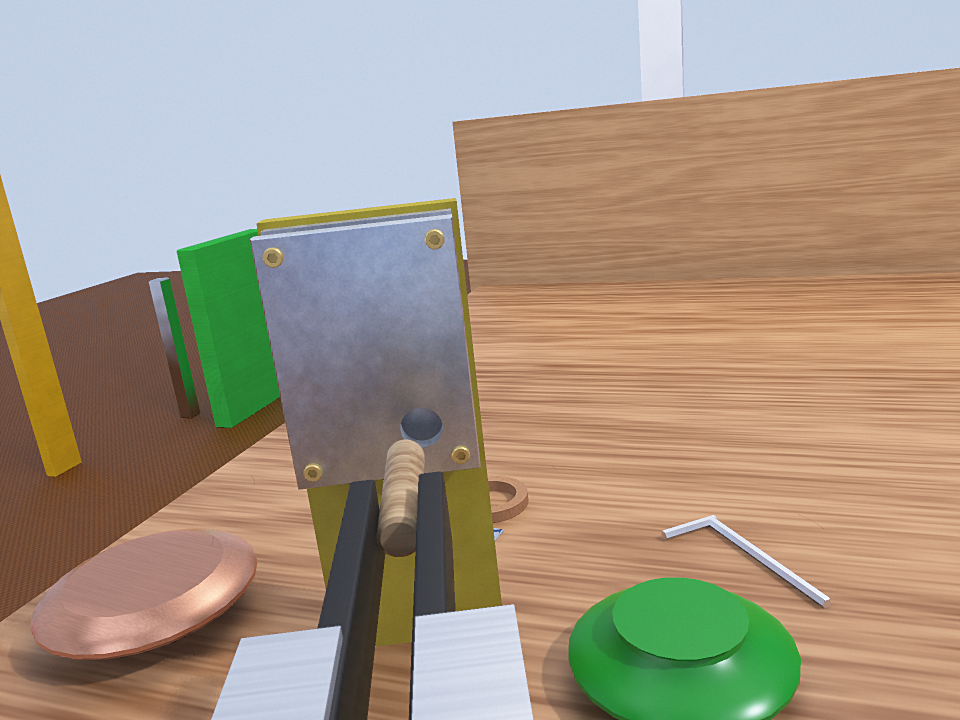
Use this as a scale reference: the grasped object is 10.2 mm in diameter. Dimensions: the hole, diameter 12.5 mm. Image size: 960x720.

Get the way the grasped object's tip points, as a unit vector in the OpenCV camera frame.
[-0.06, -0.30, 0.95]

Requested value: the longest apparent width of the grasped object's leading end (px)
30 px

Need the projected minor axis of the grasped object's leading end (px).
27 px

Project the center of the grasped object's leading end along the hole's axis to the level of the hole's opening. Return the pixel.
[407, 432]

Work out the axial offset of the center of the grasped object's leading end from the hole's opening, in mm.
16 mm

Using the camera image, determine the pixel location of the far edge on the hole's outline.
[420, 447]

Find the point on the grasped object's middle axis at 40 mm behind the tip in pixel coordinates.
[400, 528]

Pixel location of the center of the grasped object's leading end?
[405, 455]

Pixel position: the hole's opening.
[421, 427]

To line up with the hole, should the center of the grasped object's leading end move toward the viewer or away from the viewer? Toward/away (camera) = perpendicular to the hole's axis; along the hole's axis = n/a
toward

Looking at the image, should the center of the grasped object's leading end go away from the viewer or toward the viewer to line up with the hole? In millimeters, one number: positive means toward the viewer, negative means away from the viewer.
2

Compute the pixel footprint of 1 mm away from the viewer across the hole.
3.2
